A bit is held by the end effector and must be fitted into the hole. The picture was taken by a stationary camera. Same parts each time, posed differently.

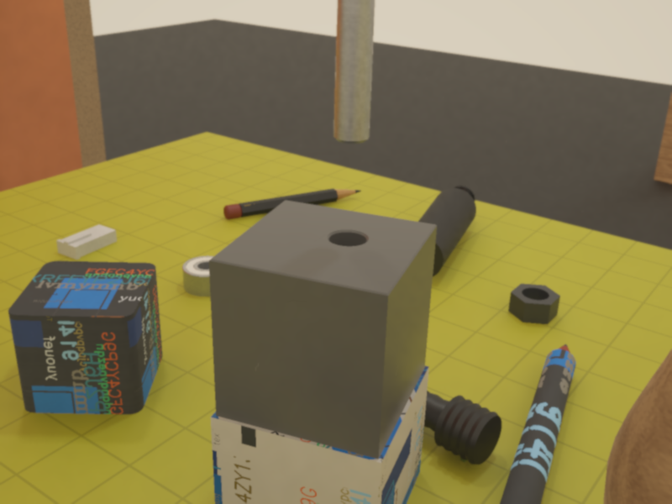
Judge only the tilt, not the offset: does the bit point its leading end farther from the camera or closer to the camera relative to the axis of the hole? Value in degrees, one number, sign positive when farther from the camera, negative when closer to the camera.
0
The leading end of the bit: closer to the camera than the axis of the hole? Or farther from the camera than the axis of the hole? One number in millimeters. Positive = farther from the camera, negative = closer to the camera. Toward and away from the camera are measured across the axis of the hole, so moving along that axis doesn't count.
0
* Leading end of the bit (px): [351, 139]
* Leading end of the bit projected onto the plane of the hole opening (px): [347, 237]

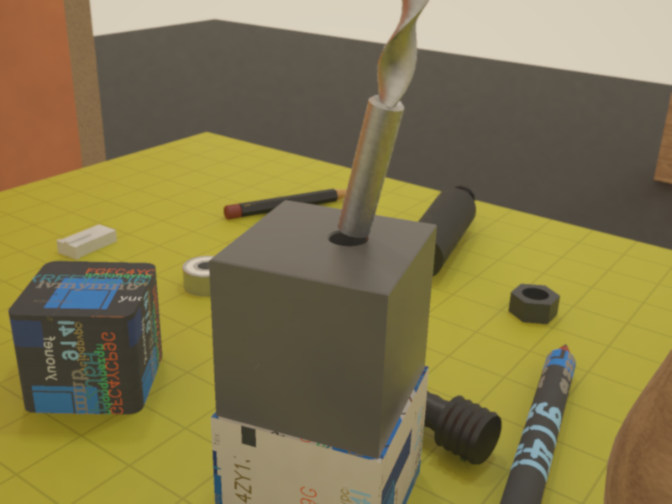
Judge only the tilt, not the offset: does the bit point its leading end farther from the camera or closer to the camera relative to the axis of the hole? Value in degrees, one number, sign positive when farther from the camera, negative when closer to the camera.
5
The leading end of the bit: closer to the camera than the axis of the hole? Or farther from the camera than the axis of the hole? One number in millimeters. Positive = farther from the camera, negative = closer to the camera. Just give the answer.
1
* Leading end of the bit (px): [353, 232]
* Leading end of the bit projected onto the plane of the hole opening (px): [352, 236]

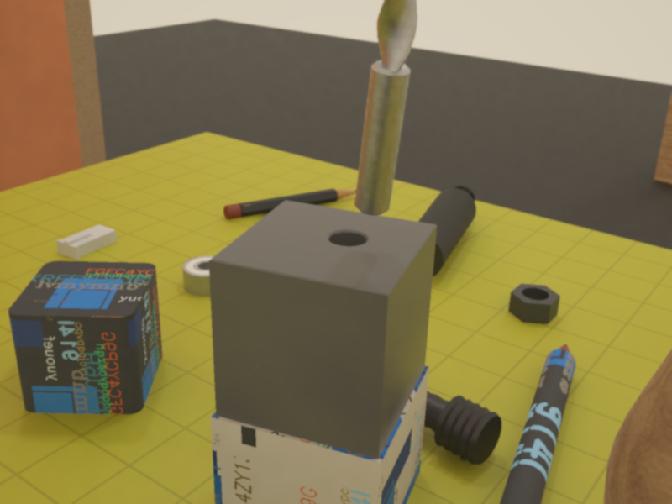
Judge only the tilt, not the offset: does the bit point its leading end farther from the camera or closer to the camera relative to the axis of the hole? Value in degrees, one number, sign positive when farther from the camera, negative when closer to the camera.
8
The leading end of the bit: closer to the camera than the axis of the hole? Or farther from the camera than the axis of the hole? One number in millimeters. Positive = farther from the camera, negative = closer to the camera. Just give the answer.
-7
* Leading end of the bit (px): [371, 208]
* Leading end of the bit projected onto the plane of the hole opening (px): [369, 249]

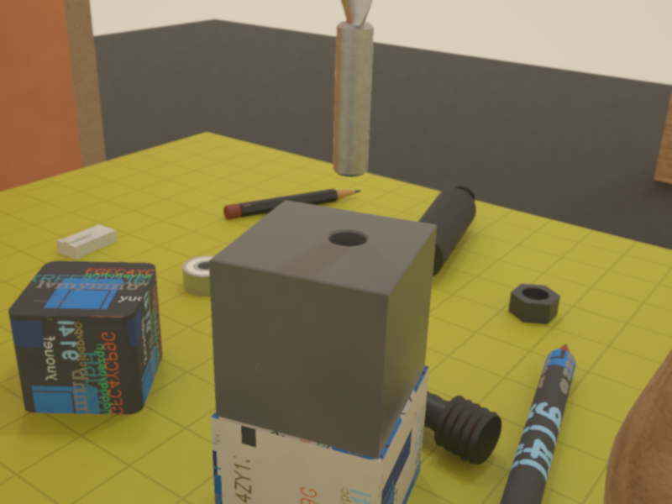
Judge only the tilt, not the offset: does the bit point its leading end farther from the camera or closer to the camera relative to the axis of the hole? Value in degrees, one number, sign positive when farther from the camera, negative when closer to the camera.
0
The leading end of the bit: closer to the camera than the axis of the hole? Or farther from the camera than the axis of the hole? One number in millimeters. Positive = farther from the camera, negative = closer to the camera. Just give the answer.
0
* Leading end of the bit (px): [350, 172]
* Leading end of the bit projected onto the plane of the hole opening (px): [347, 237]

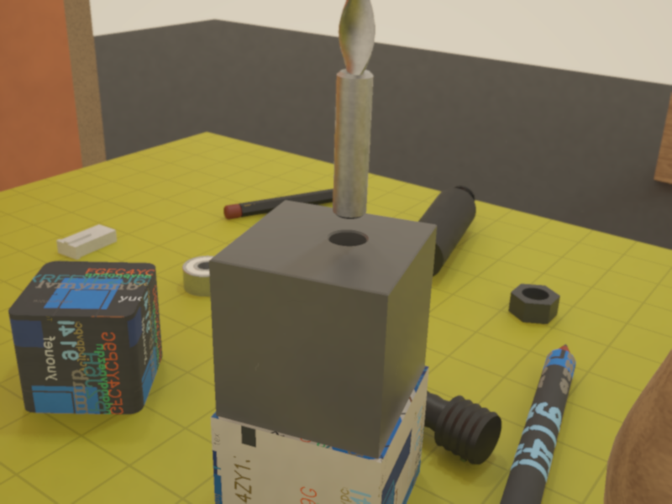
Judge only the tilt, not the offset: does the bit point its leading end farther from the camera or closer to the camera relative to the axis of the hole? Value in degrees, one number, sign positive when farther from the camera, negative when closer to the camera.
0
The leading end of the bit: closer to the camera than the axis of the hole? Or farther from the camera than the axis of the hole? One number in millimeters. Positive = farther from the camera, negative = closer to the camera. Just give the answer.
0
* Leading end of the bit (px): [349, 214]
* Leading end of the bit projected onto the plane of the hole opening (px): [348, 237]

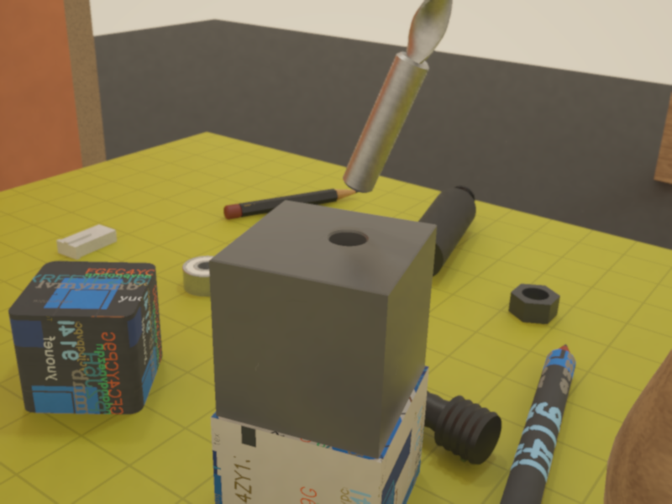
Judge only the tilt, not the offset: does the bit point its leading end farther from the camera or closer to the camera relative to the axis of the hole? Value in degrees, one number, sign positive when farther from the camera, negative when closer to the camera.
2
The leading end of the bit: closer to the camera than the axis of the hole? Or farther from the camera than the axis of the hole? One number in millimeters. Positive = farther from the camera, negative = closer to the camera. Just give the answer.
8
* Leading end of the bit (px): [356, 186]
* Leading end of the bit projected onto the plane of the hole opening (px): [354, 226]

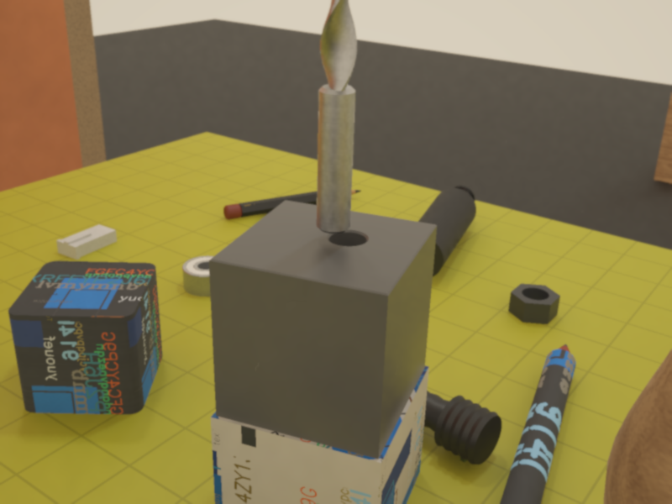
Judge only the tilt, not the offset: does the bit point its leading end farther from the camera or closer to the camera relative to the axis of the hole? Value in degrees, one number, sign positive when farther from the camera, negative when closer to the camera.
0
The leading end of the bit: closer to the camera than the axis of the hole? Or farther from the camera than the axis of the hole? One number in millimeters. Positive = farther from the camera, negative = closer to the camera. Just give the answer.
-2
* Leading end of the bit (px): [333, 228]
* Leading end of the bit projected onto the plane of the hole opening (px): [332, 239]

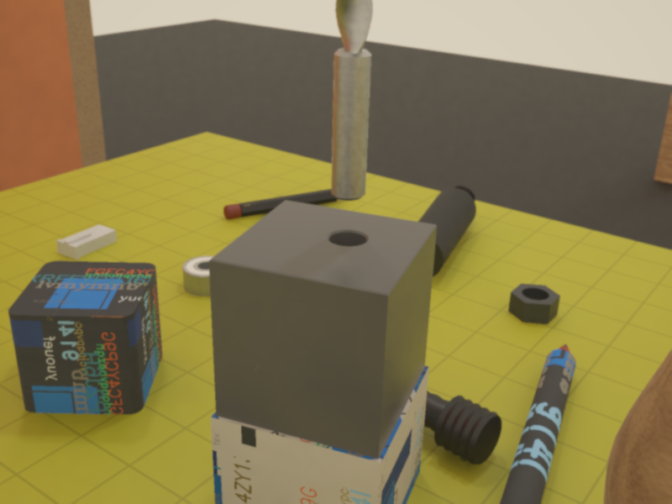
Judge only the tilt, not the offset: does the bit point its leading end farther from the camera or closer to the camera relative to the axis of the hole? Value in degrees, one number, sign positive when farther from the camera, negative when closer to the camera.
0
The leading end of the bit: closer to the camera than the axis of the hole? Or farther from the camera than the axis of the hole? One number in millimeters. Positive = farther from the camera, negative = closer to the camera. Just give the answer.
0
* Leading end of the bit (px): [348, 195]
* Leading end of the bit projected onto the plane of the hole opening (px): [346, 237]
